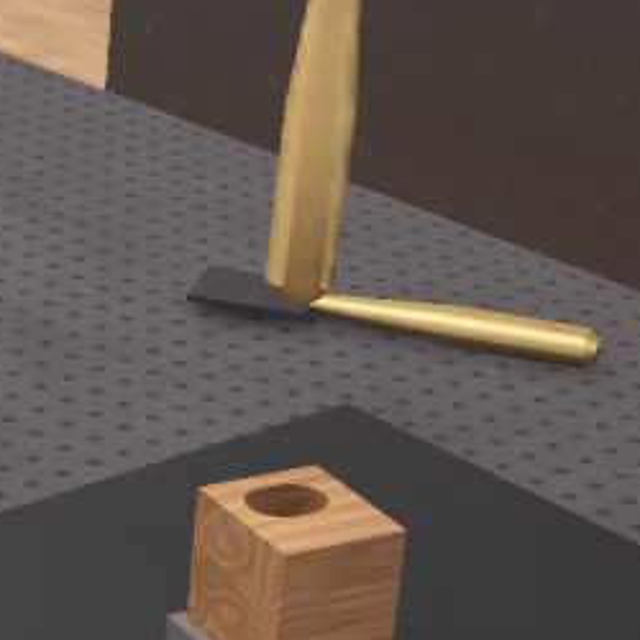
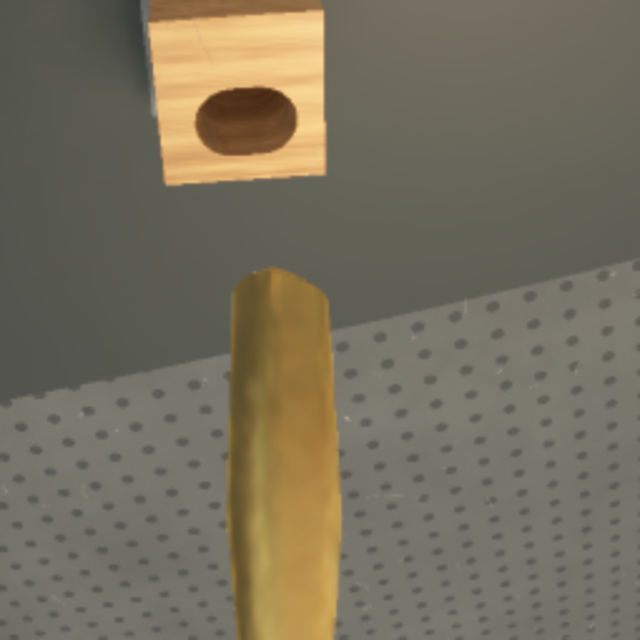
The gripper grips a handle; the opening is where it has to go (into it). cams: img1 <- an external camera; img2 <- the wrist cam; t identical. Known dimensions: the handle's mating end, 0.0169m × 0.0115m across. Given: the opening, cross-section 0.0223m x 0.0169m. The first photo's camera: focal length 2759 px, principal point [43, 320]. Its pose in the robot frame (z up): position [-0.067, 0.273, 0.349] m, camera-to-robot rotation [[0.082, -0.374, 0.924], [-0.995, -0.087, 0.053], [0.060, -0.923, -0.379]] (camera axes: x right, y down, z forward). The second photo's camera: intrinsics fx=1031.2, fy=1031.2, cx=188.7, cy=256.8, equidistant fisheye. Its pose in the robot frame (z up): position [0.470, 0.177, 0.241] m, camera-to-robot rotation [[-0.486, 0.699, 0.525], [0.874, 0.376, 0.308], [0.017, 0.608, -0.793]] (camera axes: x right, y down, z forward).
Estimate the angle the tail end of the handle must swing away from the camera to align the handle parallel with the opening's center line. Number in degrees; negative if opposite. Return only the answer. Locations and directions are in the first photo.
-5.4

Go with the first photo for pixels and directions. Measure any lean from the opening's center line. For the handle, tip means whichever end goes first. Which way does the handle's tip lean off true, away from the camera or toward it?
Toward

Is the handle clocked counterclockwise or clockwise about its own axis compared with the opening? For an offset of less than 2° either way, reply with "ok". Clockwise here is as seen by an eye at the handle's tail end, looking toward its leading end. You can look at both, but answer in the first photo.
Clockwise

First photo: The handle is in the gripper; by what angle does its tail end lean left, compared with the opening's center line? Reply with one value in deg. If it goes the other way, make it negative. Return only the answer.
-1.1

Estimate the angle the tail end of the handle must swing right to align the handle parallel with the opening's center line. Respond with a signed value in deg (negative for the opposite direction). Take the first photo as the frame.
-1.1

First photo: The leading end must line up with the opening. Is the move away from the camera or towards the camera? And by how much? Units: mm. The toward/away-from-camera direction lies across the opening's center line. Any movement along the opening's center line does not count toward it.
0.6 mm away
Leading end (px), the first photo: [297, 297]
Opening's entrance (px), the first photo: [286, 500]
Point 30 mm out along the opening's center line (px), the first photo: [298, 391]
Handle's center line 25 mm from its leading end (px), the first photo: [309, 198]
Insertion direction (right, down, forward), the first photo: [-0.06, 0.92, 0.38]
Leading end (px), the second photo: [280, 285]
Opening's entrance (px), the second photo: [246, 122]
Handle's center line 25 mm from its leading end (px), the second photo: [282, 395]
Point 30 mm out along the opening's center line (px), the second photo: [256, 200]
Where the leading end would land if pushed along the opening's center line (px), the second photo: [257, 125]
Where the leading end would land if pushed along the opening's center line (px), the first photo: [276, 500]
